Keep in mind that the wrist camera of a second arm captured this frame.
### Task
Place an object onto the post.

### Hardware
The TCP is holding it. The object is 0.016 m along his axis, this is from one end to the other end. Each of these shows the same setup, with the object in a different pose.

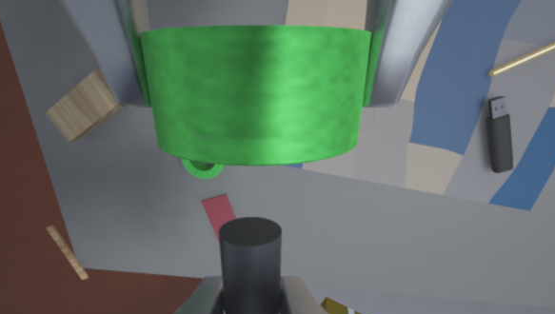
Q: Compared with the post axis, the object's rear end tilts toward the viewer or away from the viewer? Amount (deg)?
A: 0°
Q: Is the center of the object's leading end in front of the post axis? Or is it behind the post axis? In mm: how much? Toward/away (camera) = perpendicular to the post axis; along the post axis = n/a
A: 3 mm in front
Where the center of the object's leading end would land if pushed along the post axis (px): (259, 237)
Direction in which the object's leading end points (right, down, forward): [0.00, 0.89, 0.46]
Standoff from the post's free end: 20 mm

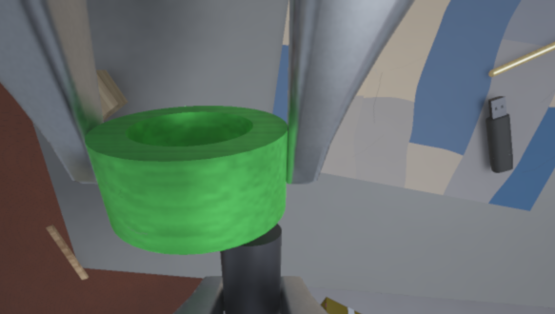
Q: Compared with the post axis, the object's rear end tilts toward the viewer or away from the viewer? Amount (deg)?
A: 5° toward
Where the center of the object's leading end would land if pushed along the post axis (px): (204, 232)
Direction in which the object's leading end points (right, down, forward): [0.01, 0.84, 0.54]
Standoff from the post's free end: 7 mm

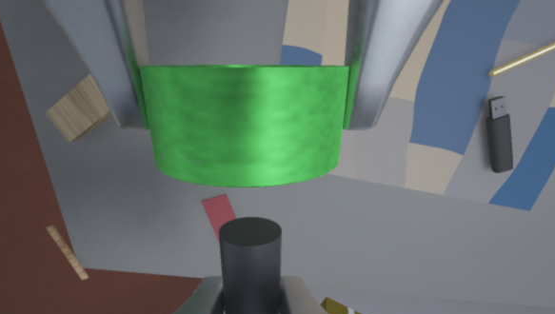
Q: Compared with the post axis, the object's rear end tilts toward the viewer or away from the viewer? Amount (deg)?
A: 0°
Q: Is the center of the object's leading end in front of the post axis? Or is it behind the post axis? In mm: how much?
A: 0 mm
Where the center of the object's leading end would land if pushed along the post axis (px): (250, 230)
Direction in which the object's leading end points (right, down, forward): [0.00, 0.89, 0.46]
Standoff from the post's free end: 16 mm

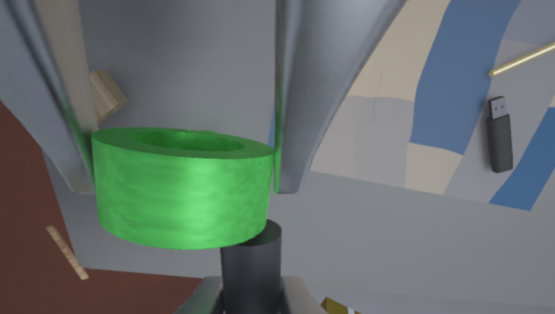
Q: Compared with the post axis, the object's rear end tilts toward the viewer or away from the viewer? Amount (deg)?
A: 4° away
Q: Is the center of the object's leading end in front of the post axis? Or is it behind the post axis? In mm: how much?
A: 4 mm behind
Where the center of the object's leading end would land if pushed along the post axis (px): (188, 226)
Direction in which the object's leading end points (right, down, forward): [-0.12, 0.92, 0.38]
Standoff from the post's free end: 3 mm

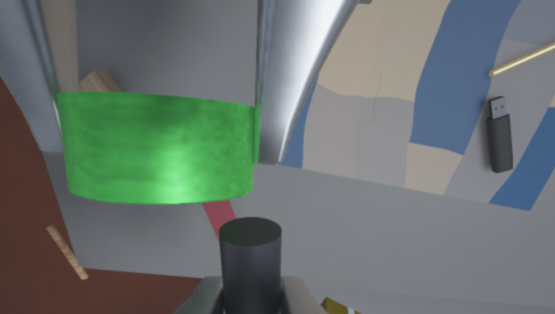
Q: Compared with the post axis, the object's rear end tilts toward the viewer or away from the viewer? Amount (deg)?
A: 10° away
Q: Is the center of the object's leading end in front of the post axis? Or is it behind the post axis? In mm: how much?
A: 3 mm behind
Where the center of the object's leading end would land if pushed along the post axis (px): (174, 229)
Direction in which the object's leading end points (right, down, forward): [-0.05, 0.96, 0.28]
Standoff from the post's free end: 10 mm

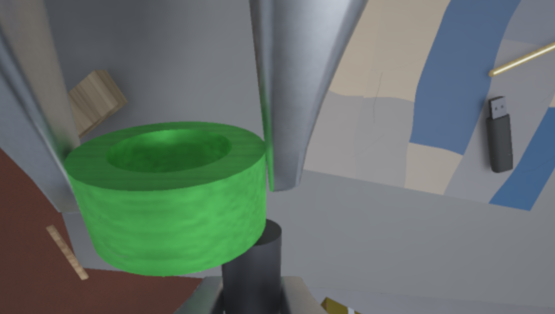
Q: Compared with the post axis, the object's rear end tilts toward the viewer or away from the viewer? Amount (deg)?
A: 6° toward
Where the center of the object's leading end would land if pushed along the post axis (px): (184, 233)
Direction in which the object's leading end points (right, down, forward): [0.00, 0.83, 0.56]
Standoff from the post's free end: 3 mm
